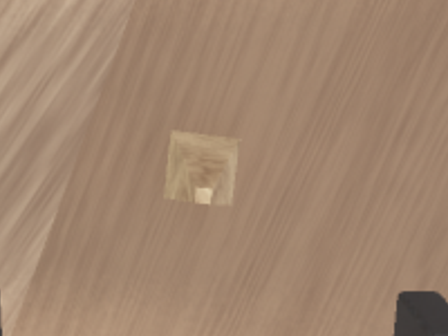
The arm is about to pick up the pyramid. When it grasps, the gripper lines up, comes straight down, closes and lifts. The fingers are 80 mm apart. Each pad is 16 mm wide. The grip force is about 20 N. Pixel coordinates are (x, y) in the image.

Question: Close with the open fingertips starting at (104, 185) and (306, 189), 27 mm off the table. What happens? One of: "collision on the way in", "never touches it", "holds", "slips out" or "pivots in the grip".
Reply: holds
